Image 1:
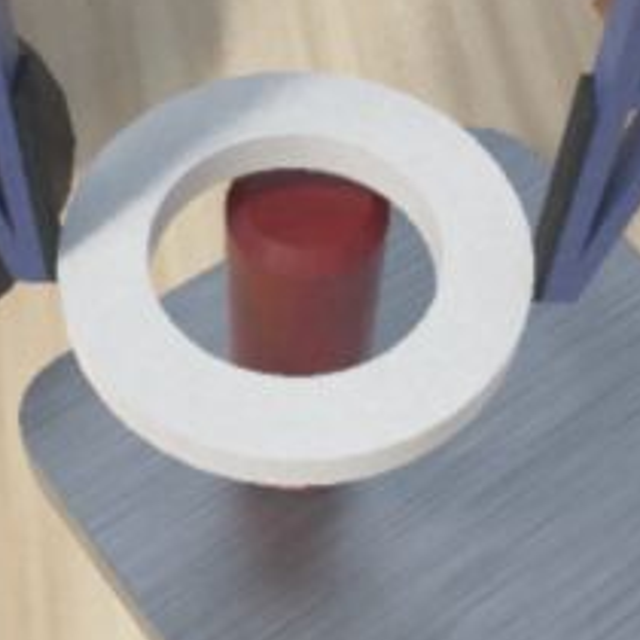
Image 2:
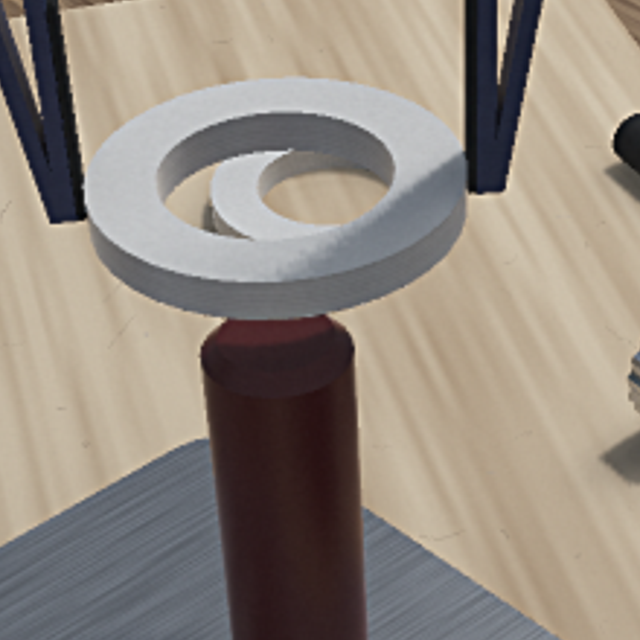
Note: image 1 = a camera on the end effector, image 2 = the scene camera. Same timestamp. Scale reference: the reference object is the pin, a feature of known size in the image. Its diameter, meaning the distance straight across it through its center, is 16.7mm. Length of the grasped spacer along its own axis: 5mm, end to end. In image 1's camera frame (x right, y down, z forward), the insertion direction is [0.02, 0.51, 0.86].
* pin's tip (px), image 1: (307, 196)
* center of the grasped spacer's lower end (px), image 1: (293, 280)
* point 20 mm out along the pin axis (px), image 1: (315, 56)
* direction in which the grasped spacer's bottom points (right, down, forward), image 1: [0.02, 0.51, 0.86]
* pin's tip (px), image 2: (276, 336)
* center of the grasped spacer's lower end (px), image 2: (278, 212)
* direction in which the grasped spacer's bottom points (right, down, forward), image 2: [0.04, 0.69, 0.72]
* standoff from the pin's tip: 6.2 mm
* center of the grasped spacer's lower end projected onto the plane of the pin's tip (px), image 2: (281, 261)
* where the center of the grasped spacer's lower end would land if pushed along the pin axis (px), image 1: (291, 318)
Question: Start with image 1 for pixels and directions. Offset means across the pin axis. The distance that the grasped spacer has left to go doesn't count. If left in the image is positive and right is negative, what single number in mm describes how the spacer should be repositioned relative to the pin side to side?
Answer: -1.0 mm
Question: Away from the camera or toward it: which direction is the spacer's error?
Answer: Toward the camera.
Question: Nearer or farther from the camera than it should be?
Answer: nearer
